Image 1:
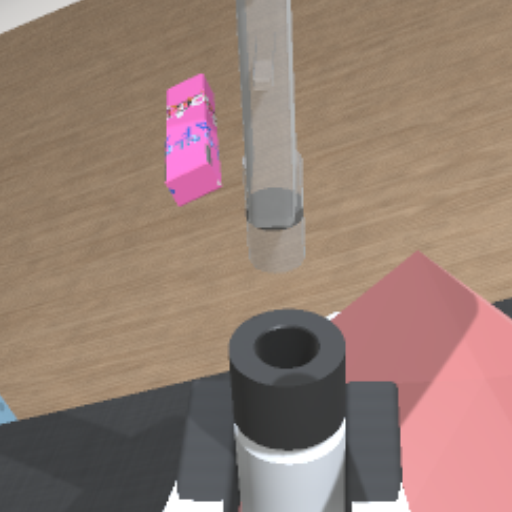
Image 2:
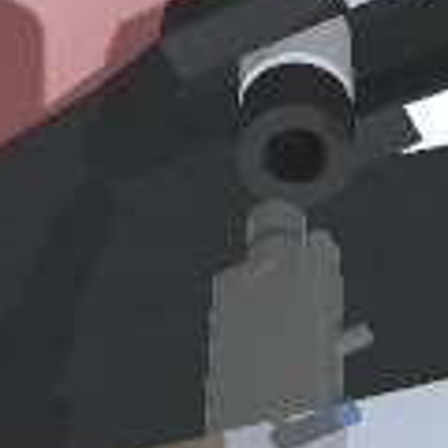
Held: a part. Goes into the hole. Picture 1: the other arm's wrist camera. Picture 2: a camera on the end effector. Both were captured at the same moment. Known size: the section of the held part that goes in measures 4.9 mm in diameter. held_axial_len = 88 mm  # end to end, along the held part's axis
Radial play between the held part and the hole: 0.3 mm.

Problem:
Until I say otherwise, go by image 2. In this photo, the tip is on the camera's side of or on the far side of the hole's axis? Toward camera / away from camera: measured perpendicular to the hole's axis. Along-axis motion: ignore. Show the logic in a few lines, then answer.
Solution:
Image 2: tip at (277, 222), hole at (295, 156)
Image 1: tip at (277, 256), hole at (286, 346)
Let g be the gap along the axis, d the offset away from image 2's camera, and s the offset to the right in image 2
s ≈ -1.5 mm
In image 2 it looks 5.6 mm out along the axis: 0.5 g + 0.86 d + 0.01 s = 5.6
In image 1 it looks 7.7 mm out along the axis: 0.75 g + 0.35 d - 0.57 s = 7.7
Solving: g = 8.3 mm, d = 1.7 mm
Final answer: far side

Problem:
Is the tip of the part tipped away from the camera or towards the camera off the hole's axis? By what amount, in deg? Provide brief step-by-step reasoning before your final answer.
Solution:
Tip at (277, 222)
20 mm back along its center line: (275, 362)
If it were straight, that would be at (274, 360)
The difference has a component of 2.6 px away from the camera
At about 10.5 px/mm, that's 2.6 / 10.5 = 0.2 mm
Its rear end leans asin(0.2 / 20) = 1° that way, so its tip points towards the camera
Final answer: 1° towards

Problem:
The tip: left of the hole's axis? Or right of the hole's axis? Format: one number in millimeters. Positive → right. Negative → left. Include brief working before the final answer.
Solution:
Tip at (277, 222), hole at (295, 156)
Gap along the axis ≈ 8.4 mm
Pushed straight in, it lands at (278, 172)
Its miss has a component of 17.4 px left
Scale that way ≈ 11.38 px/mm
Offset = 17.4 / 11.38 = 1.5 mm
Final answer: -1.5
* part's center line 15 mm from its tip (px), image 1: (269, 105)
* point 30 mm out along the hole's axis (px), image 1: (276, 44)
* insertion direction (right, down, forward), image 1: [0.00, 0.85, 0.52]
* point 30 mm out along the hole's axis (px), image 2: (294, 355)
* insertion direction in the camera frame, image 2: [-0.02, -0.58, 0.81]
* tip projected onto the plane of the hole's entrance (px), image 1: (280, 330)

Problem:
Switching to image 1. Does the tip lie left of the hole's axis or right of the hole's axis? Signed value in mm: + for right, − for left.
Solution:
-0.6
